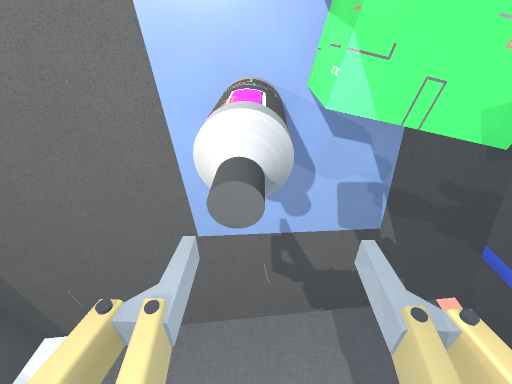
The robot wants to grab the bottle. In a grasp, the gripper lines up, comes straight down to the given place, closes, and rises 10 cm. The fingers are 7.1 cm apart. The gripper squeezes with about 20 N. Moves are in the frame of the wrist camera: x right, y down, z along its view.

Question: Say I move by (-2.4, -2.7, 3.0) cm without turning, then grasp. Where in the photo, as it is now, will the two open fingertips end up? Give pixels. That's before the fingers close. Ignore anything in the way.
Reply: (167, 187) and (292, 190)

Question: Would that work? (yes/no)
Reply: yes

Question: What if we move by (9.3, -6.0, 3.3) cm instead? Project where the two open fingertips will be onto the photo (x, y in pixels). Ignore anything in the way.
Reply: (371, 131) and (496, 133)

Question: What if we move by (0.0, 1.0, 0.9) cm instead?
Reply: (202, 264) and (350, 268)
